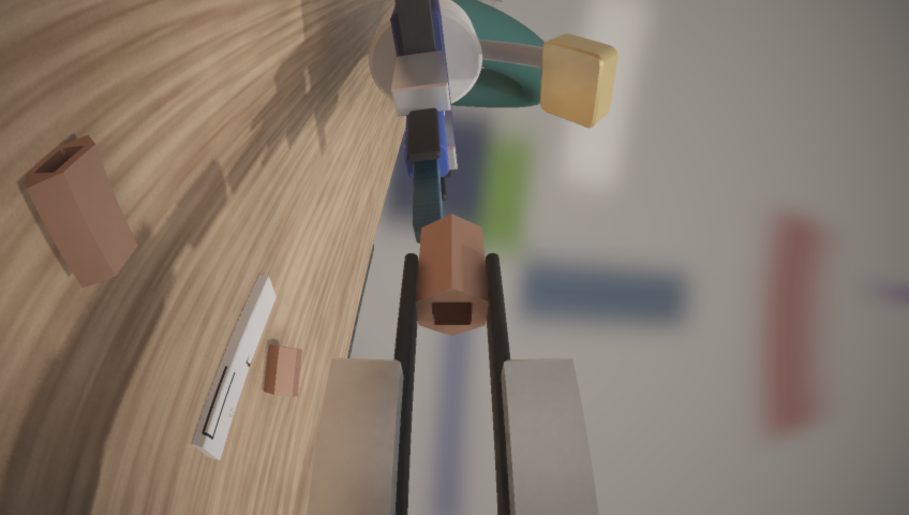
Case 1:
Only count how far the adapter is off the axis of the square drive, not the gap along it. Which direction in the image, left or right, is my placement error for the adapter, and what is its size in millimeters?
Right, 7.1 mm
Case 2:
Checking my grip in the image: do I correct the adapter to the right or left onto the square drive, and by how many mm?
Left, 7.1 mm
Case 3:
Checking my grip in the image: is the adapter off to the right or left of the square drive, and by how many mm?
Right, 7.1 mm
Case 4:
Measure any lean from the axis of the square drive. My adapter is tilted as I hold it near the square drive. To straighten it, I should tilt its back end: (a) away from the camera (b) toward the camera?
a
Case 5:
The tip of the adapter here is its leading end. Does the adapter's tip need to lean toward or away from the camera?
It needs to lean toward the camera.
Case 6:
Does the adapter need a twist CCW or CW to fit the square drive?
It needs a 6° twist CCW.
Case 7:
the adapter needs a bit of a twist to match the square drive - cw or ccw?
ccw
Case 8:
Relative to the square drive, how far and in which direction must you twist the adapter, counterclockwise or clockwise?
Twist it 6° counterclockwise.
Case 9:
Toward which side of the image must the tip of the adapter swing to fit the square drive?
Left
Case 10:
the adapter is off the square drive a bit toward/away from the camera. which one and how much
toward, 6.1 mm
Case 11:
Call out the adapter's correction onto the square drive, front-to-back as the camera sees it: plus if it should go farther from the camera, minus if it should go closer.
+6.1 mm
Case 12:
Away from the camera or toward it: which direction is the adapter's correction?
Away from the camera.
